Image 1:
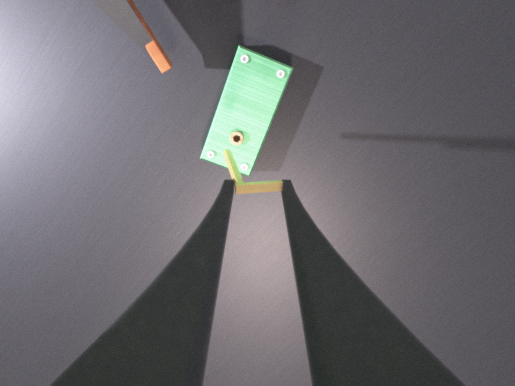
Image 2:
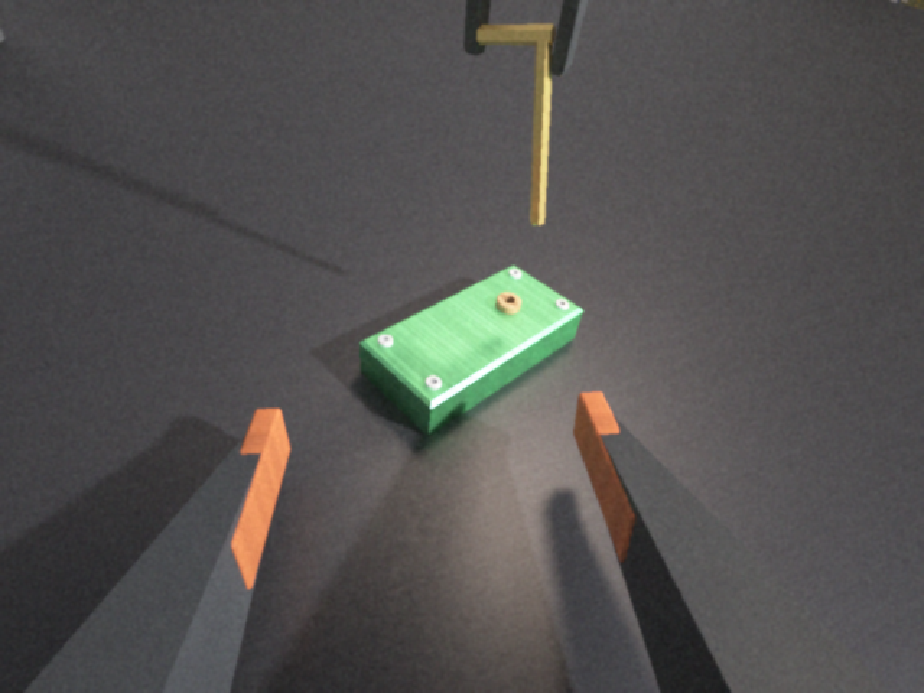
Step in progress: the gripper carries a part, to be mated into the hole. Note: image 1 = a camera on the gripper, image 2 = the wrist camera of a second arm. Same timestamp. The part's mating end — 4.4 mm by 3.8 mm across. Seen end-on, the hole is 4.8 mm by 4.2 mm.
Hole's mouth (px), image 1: [236, 138]
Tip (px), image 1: [227, 152]
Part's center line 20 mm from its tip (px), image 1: [232, 165]
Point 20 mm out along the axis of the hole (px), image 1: [234, 146]
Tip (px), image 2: [537, 223]
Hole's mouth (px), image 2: [509, 299]
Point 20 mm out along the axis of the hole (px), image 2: [519, 247]
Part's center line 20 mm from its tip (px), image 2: [539, 152]
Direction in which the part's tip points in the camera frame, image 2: [0.05, 0.81, 0.58]
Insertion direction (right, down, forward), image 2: [-0.10, 0.73, 0.68]
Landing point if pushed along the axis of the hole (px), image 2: [519, 300]
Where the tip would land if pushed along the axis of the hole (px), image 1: [231, 140]
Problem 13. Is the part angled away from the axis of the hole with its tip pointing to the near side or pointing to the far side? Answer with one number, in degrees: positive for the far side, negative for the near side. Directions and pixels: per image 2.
-6
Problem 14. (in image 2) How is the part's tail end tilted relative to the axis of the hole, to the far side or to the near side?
Far side
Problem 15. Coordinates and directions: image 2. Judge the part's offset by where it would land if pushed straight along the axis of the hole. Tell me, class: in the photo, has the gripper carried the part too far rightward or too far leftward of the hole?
It has carried it too far rightward.
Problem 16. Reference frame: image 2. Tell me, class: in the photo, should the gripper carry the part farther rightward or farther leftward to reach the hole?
It should carry it farther leftward.
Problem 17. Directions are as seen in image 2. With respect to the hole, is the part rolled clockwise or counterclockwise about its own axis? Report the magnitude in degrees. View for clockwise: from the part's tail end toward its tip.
Unclear from this view: probably between 2° counterclockwise and 34° counterclockwise. A closer look or another angle would help.
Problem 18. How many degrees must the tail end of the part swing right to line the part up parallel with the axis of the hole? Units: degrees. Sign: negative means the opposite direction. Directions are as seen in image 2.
10
